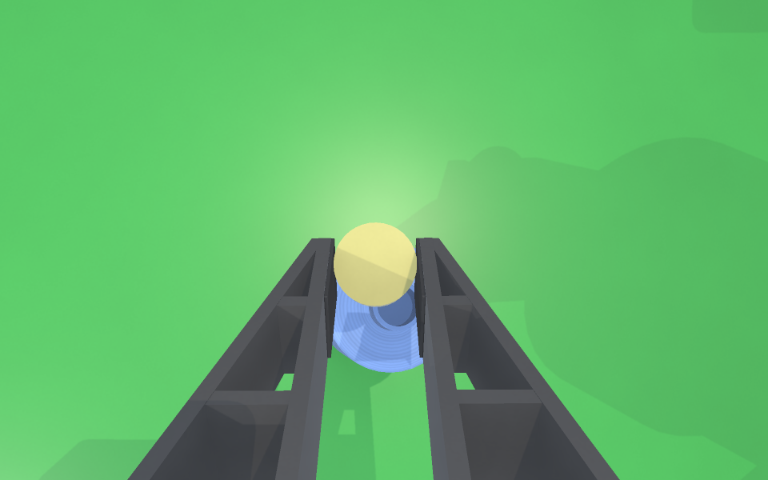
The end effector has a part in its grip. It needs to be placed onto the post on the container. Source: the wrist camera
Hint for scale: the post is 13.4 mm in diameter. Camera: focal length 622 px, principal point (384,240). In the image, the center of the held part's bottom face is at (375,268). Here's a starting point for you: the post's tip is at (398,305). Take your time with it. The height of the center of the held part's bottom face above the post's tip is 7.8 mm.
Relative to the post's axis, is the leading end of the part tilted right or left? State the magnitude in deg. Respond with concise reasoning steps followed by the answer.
Leading end at (375,268)
10 mm back along its center line: (375,265)
If it were straight, that would be at (381,264)
The difference has a component of 5.6 px left
At about 4.24 px/mm, that's 5.6 / 4.24 = 1.3 mm
Its rear end leans asin(1.3 / 10) = 7° that way, so its leading end points right
Answer: 7° right
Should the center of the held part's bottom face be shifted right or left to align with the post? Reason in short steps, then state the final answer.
Leading end at (375,268), post at (398,305)
Gap along the axis ≈ 7.8 mm
Pushed straight on, it lands at (371,271)
Its miss has a component of 26.1 px left
Scale that way ≈ 3.78 px/mm
Offset = 26.1 / 3.78 = 6.9 mm
Answer: Right
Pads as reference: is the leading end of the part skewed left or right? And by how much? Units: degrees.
0°
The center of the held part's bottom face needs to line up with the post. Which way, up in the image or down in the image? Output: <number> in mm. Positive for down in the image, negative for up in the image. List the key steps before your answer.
Leading end at (375,268), post at (398,305)
Gap along the axis ≈ 7.8 mm
Pushed straight on, it lands at (371,271)
Its miss has a component of 33.9 px up in the image
Scale that way ≈ 3.82 px/mm
Offset = 33.9 / 3.82 = 8.9 mm
Answer: +8.9
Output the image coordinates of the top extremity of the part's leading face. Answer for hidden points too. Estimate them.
(375,230)
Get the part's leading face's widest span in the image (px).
76
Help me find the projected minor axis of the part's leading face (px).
76
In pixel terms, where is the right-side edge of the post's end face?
(423,305)
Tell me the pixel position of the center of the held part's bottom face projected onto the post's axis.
(403,304)
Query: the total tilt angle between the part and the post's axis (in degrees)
8
